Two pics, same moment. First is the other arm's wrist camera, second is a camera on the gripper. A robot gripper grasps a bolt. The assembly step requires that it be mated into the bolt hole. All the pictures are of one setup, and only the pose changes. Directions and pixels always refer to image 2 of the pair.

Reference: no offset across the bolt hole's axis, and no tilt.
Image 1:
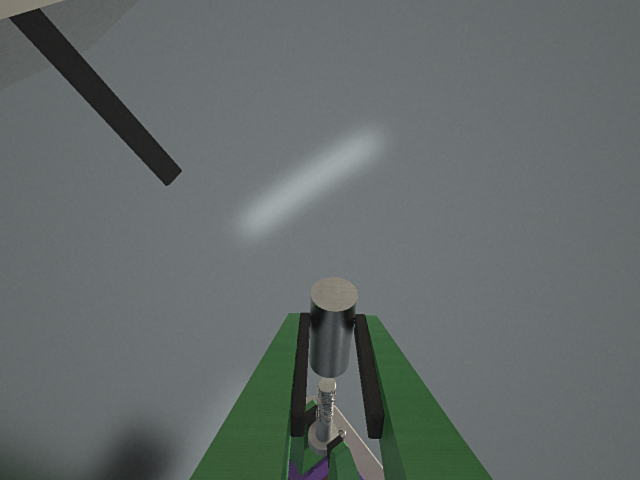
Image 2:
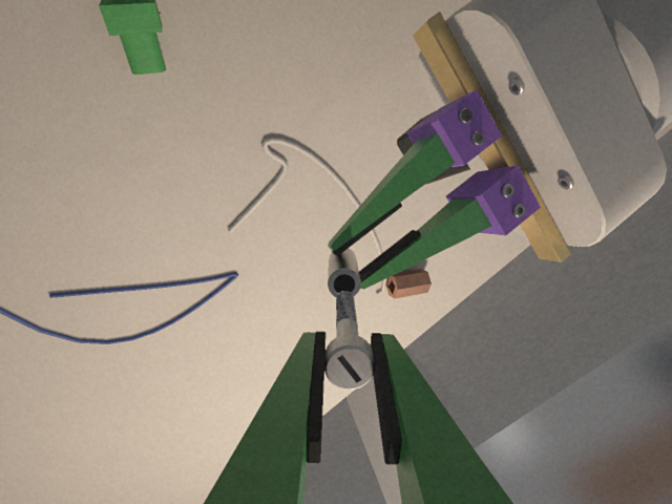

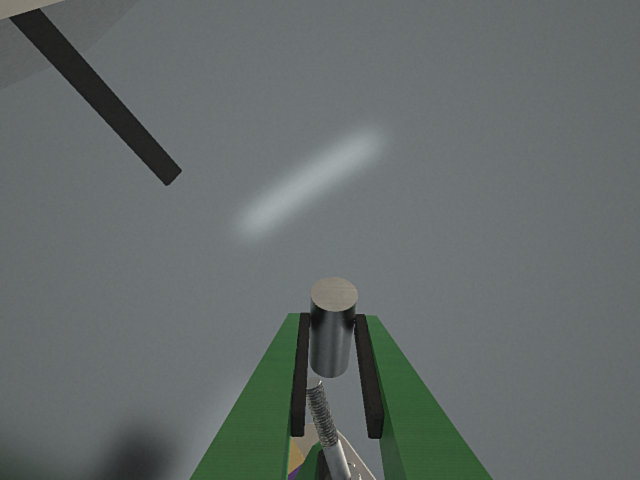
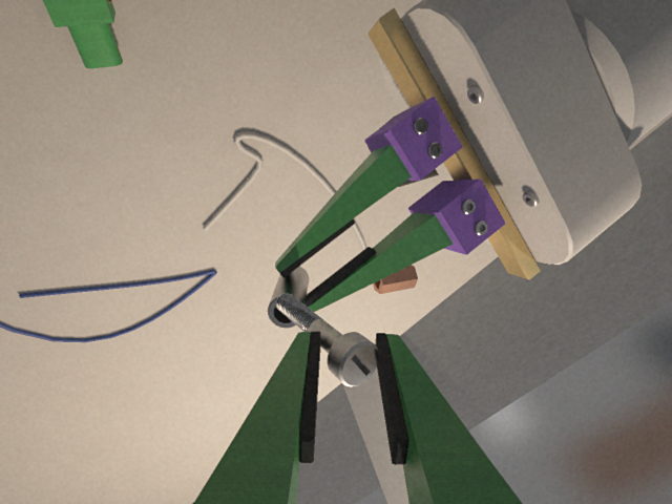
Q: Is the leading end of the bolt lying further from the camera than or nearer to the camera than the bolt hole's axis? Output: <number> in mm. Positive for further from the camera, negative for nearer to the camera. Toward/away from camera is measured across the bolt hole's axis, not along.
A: -5.3
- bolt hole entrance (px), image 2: (285,312)

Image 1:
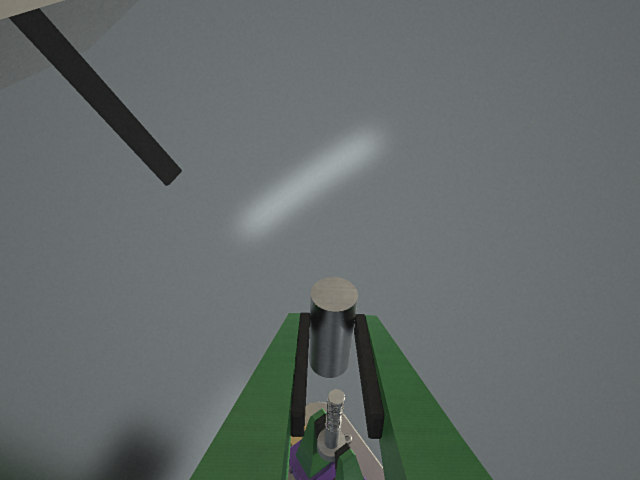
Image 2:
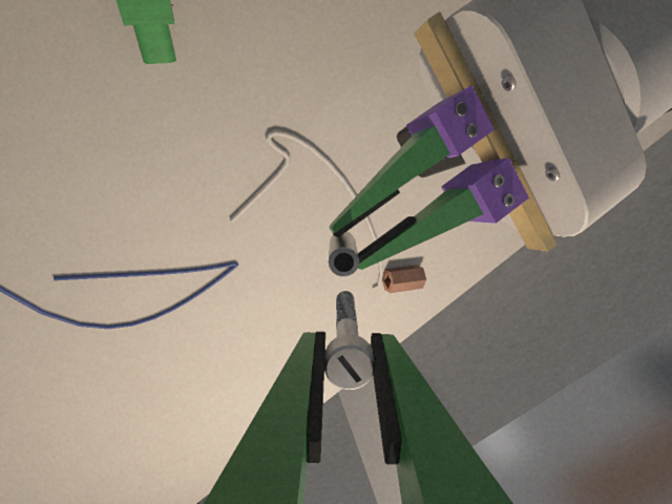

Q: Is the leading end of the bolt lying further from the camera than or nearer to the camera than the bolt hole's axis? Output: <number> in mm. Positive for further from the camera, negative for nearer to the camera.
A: 3.7
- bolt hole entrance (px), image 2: (343,262)

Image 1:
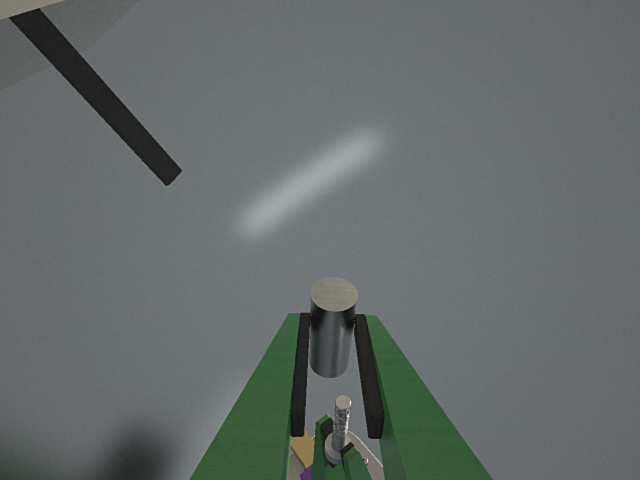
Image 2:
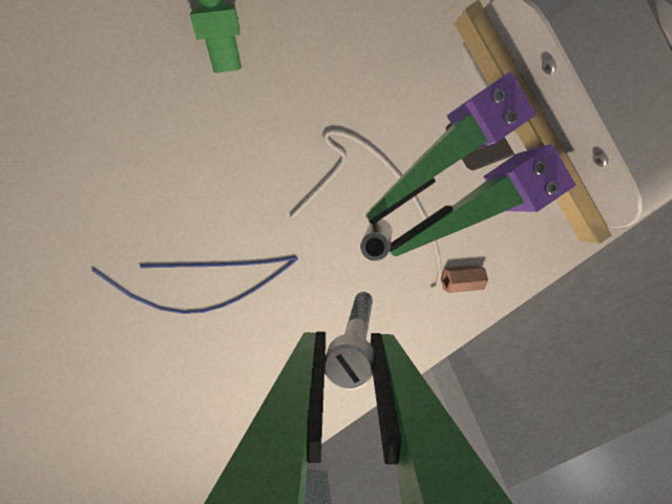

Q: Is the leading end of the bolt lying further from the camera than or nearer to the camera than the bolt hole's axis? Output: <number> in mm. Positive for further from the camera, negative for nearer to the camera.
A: 7.1
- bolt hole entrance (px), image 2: (374,247)
